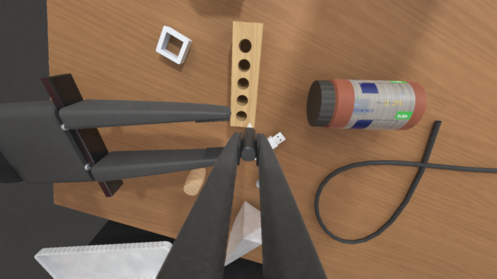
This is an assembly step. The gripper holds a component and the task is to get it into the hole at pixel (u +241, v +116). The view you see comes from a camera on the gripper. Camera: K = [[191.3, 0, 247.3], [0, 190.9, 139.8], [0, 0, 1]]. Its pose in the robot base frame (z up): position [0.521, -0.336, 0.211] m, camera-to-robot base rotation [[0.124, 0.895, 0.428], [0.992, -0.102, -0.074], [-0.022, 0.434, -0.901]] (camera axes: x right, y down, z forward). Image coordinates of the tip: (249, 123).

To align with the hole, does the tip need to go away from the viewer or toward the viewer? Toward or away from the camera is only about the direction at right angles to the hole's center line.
toward
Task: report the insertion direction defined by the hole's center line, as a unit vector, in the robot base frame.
[0.00, 0.00, -1.00]
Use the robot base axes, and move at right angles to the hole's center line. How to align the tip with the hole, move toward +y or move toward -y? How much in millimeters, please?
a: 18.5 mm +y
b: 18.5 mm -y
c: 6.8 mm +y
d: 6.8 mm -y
d
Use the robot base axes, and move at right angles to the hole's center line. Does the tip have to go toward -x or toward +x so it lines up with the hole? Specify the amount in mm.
8.4 mm -x
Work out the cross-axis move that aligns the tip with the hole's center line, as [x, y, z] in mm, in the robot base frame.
[-8.4, -6.8, 0.0]
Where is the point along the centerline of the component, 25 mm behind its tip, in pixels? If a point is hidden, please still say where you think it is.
(249, 134)
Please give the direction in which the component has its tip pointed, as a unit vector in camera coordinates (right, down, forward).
[0.02, -0.42, 0.91]
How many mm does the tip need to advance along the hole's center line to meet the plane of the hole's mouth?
Unclear from this far: about 0 to 9 mm. A closer look would help.
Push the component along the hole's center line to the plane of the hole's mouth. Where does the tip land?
(249, 123)
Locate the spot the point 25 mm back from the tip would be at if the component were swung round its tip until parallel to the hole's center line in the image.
(249, 134)
